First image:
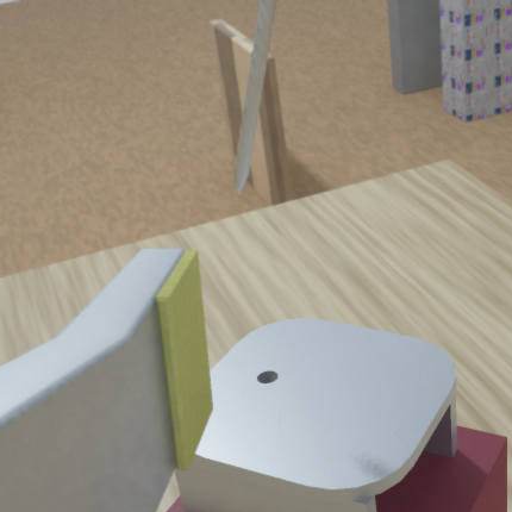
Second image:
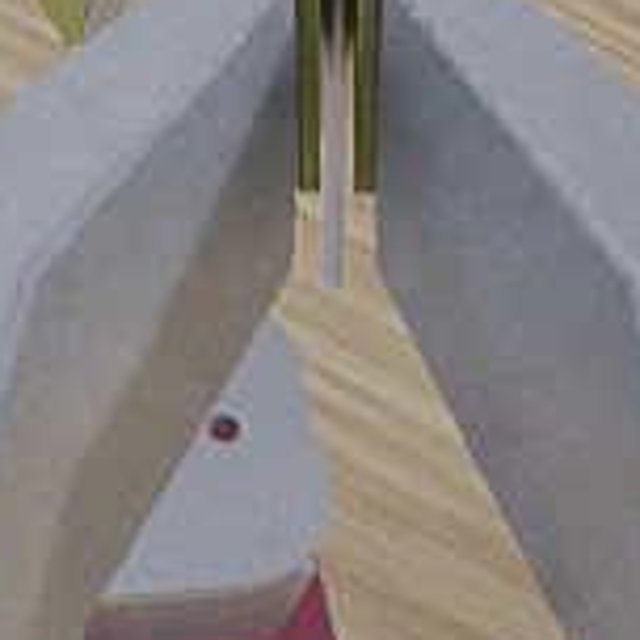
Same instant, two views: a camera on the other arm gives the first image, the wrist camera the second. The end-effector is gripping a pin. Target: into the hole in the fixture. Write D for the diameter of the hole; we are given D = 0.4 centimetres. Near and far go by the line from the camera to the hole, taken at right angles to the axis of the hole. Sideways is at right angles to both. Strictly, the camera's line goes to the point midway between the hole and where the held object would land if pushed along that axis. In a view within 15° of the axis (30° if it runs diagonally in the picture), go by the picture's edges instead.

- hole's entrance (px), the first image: (267, 377)
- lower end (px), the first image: (237, 194)
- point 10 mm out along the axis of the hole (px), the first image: (260, 332)
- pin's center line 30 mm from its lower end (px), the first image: (264, 26)
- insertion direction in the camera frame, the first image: [0.08, 0.85, 0.51]
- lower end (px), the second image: (334, 290)
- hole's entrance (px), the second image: (223, 428)
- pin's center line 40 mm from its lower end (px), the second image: (338, 54)
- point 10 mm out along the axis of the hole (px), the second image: (241, 385)
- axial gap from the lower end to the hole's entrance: 35.2 mm
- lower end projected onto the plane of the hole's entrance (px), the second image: (257, 459)
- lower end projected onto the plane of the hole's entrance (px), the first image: (264, 360)
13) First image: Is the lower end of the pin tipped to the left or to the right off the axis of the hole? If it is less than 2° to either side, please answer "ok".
left
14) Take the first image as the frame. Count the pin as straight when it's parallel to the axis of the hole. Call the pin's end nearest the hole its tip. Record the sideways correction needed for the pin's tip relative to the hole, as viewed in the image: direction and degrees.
Right, 16°
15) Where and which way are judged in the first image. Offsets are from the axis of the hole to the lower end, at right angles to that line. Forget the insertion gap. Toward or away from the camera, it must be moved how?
Toward the camera
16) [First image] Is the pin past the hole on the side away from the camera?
Yes
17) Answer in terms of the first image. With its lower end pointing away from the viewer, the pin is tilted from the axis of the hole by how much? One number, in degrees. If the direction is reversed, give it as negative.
5
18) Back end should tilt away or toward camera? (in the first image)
away
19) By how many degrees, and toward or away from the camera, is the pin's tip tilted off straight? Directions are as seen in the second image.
13 degrees, away from the camera.
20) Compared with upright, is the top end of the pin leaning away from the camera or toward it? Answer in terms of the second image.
toward
